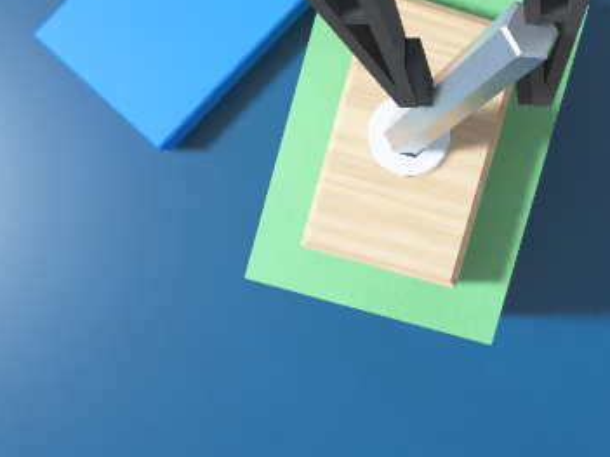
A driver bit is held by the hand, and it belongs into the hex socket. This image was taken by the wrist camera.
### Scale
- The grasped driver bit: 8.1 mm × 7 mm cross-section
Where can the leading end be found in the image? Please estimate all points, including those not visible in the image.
(404, 134)
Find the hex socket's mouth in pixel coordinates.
(409, 134)
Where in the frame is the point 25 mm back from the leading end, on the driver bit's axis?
(446, 99)
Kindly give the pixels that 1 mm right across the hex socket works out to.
5.5
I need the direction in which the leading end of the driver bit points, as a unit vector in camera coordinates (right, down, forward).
[-0.40, 0.10, 0.91]
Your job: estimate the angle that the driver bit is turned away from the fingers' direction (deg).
25.8
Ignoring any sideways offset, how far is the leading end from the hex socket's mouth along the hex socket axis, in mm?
Hard to tell when looking along the axis: probably 0 to 15 mm. A look from the side would help.
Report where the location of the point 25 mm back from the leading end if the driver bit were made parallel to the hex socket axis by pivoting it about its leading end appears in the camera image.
(394, 127)
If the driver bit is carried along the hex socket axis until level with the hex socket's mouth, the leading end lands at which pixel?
(405, 135)
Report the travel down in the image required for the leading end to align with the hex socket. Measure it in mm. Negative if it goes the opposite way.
-0.1
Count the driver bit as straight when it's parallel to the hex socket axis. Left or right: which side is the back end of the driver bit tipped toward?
Right
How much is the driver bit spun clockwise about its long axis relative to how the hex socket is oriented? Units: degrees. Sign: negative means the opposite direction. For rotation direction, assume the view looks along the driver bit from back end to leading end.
-17.0
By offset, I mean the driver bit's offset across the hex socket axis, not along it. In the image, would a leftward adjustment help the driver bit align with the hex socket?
No
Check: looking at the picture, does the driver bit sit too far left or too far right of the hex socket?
Too far left
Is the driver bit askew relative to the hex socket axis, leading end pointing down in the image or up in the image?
Down
